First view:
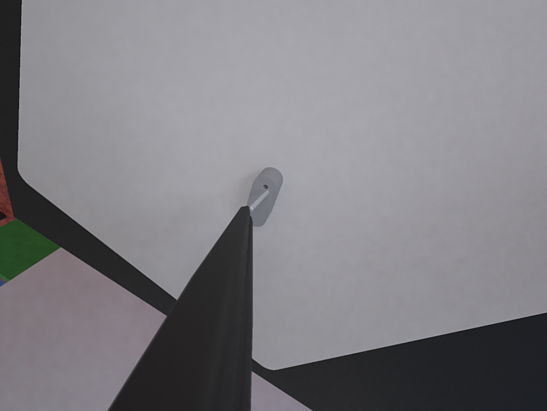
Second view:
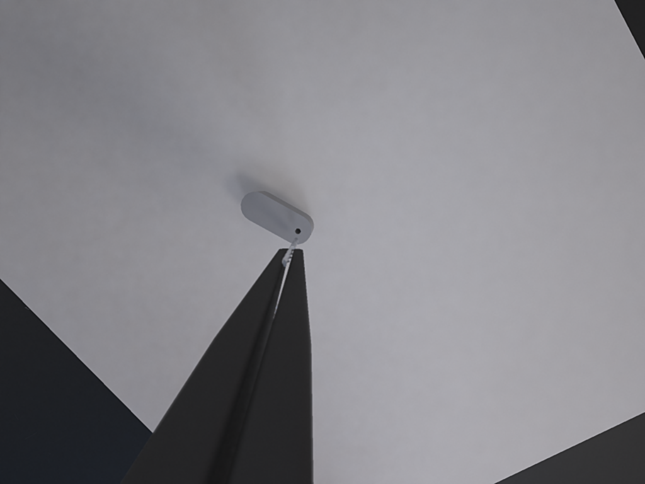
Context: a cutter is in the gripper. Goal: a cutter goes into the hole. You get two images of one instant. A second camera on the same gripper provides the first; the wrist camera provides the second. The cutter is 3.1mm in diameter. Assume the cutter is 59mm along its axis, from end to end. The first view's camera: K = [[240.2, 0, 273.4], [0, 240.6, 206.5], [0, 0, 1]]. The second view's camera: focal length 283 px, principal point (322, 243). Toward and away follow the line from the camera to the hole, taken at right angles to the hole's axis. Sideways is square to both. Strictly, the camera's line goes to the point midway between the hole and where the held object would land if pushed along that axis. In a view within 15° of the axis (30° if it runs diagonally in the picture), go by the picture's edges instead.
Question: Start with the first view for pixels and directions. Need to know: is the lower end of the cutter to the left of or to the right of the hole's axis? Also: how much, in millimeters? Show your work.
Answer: Leading end at (267, 191), hole at (265, 187)
Gap along the axis ≈ 7.6 mm
Pushed straight in, it lands at (270, 186)
Its miss has a component of 4.1 px right
Scale that way ≈ 1.39 px/mm
Offset = 4.1 / 1.39 = 2.9 mm
So: 2.9 mm right

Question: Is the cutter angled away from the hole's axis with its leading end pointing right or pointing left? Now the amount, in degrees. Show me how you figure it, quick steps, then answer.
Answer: Leading end at (267, 191)
20 mm back along its center line: (255, 204)
If it were straight, that would be at (257, 206)
The difference has a component of 2.8 px left
At about 1.6 px/mm, that's 2.8 / 1.6 = 1.7 mm
Its tail end leans asin(1.7 / 20) = 5° that way, so its leading end points right
So: 5° right

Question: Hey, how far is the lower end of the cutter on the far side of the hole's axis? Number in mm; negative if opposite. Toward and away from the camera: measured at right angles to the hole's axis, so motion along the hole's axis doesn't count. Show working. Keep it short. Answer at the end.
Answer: The first view: leading end at (267, 191), hole at (265, 187)
The second view: leading end at (296, 240), hole at (297, 231)
Let g be the gap along the axis, d the offset away from the first view's camera, and s the offset to the right in the first view
s ≈ 3.0 mm
In the first view it looks 1.8 mm out along the axis: 0.56 g + 0.83 d - 0.01 s = 1.8
In the second view it looks 2.8 mm across the axis (right is positive): -1.0 d - 0.03 s = 2.8
Solving: g = 7.6 mm, d = -2.9 mm
So: -2.9

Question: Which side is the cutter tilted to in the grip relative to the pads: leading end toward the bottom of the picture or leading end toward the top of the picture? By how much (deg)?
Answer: 3° down

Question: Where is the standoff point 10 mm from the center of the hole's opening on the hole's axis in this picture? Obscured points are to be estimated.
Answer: (260, 193)

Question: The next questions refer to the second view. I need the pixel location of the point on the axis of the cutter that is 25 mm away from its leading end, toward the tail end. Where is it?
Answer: (292, 247)

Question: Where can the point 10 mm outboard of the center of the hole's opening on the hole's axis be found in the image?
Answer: (295, 234)

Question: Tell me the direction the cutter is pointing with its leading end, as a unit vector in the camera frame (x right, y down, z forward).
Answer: [-0.02, -0.17, 0.99]

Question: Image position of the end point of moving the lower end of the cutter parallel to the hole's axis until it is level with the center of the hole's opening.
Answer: (298, 237)

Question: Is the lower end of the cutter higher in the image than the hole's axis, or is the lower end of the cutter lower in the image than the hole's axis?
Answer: lower

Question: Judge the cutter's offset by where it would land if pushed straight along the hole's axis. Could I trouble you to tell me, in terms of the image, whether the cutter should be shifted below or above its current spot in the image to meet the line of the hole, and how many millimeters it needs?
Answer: Above, 4.1 mm

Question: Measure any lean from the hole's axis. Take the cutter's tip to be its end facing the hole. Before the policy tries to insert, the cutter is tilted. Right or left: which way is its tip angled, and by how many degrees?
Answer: Left, 4 degrees
